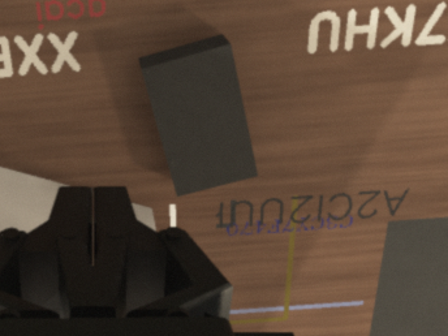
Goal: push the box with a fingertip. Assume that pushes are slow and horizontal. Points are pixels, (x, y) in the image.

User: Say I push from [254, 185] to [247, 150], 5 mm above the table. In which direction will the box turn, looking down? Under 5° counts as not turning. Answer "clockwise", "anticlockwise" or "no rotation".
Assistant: anticlockwise
